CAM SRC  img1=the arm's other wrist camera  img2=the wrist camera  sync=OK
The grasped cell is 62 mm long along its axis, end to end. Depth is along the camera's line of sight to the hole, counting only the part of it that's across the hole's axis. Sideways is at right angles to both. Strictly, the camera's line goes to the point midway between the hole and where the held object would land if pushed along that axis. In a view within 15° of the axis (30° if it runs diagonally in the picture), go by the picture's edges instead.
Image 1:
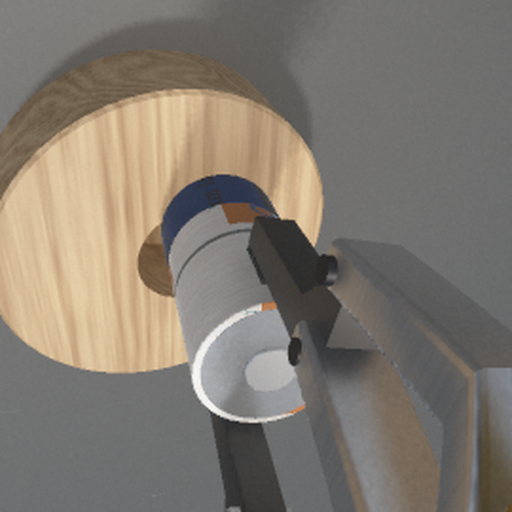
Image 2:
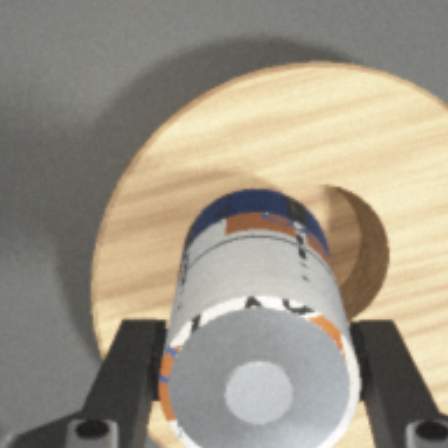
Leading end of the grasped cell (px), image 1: (218, 227)
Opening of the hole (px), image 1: (192, 254)
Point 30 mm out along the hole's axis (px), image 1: (226, 322)
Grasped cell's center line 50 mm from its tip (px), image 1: (258, 335)
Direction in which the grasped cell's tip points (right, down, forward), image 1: [-0.02, -0.52, 0.85]
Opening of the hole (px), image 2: (318, 258)
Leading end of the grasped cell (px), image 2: (255, 259)
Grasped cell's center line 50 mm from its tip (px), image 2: (258, 360)
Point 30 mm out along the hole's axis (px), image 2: (347, 281)
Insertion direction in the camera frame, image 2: [-0.12, -0.25, 0.96]
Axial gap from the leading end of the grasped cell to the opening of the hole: 8 mm
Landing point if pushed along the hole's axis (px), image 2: (251, 253)
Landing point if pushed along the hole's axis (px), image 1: (209, 211)
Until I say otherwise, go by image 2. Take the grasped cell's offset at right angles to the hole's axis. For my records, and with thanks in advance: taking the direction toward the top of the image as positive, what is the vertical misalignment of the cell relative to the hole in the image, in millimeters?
+1 mm
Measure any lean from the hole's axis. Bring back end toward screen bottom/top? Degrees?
Toward screen top, 11.5°
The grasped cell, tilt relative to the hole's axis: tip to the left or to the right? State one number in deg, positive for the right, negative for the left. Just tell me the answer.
+6.6
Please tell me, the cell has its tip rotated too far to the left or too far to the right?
Too far to the right.
